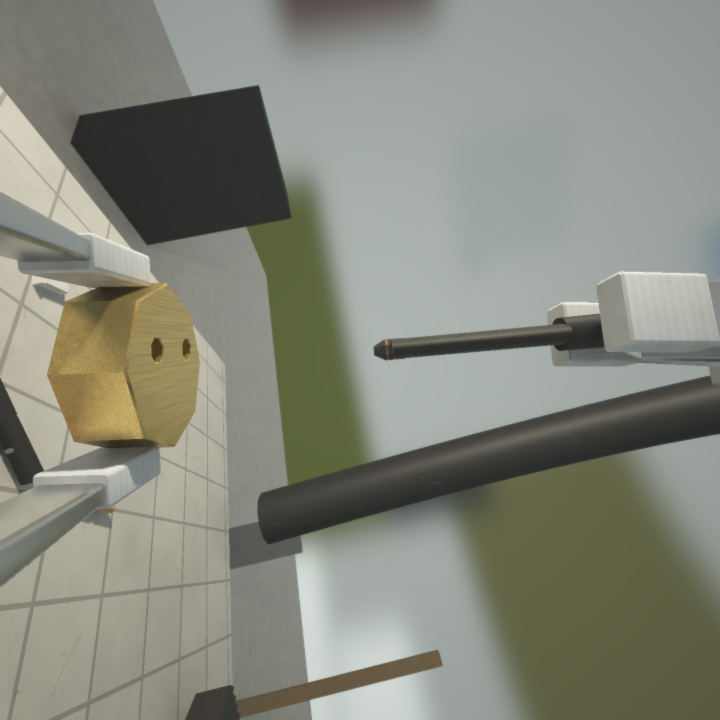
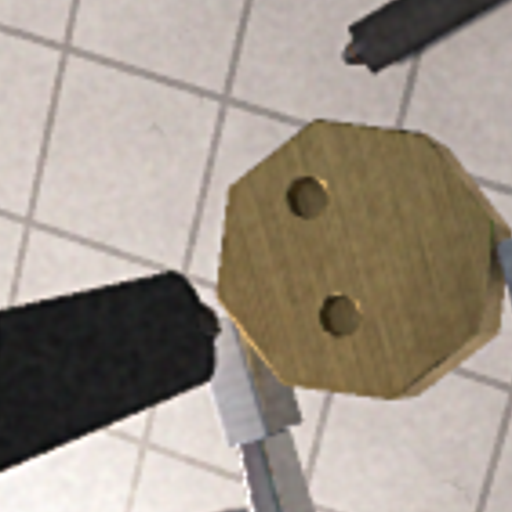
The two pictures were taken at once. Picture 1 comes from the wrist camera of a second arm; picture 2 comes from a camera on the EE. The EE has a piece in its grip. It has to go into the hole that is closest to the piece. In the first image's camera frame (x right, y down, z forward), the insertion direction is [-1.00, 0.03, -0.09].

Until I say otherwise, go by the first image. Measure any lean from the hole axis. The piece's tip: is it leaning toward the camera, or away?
away

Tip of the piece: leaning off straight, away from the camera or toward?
Away

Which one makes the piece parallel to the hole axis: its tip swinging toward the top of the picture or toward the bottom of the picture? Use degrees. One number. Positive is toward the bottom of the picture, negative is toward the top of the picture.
-4

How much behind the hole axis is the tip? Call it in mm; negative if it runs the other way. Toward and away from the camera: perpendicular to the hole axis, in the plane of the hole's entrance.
-2

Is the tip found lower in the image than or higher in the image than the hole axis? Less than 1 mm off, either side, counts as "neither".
Lower
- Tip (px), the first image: (373, 351)
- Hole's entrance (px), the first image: (157, 350)
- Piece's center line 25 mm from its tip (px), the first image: (469, 342)
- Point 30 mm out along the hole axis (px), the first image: (276, 347)
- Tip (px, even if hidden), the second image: (206, 321)
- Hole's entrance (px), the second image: (339, 315)
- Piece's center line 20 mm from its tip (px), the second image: (120, 350)
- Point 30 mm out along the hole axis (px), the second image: (269, 310)
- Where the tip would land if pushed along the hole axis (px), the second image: (353, 327)
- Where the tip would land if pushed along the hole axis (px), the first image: (153, 357)

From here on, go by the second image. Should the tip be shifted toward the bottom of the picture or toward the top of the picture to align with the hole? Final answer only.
Up

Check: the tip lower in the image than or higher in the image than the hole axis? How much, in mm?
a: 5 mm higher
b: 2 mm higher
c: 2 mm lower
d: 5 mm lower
c
